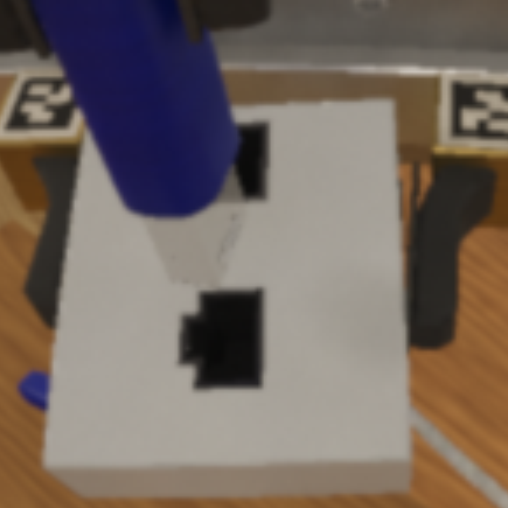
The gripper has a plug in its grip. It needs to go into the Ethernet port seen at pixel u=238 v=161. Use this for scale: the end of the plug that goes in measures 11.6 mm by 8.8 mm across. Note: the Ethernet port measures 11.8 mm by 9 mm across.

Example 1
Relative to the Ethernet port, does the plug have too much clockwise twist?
Yes.
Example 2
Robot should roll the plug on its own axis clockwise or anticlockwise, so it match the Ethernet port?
anticlockwise
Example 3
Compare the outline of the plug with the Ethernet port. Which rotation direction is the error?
Clockwise
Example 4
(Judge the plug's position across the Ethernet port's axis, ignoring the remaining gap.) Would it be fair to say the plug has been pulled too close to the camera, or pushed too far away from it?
pulled
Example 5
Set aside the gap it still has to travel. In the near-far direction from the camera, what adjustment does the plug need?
Move it farther from the camera.
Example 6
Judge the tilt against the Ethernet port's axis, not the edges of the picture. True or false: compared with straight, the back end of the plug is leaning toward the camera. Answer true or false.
false
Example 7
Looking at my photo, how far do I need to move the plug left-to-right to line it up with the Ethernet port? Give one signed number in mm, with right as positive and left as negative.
+7.0 mm
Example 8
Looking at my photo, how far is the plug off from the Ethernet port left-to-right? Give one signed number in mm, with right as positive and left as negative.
-7.0 mm
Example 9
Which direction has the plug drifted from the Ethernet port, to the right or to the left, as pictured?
It has drifted to the left.
